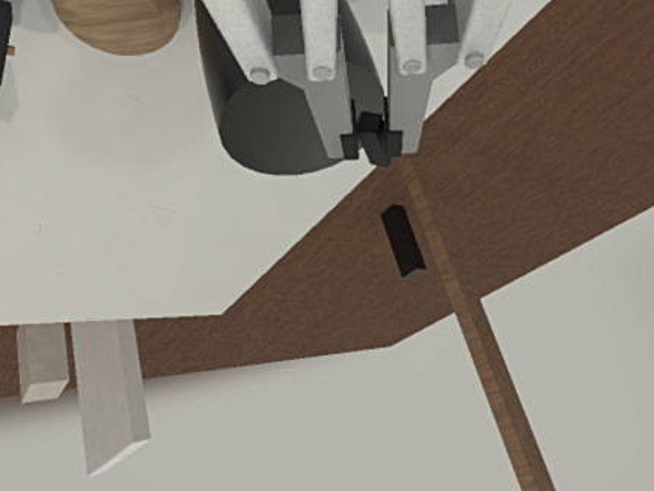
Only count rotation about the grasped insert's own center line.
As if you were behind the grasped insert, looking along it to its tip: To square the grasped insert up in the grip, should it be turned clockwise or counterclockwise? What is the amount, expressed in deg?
20.0° counterclockwise
